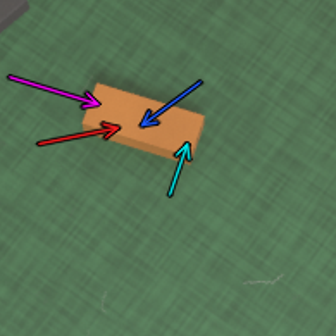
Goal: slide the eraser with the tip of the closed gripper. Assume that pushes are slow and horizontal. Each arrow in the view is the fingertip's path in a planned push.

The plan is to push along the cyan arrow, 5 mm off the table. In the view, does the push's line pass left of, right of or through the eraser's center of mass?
Right of it

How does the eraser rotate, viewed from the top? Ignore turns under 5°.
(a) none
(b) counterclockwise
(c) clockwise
b
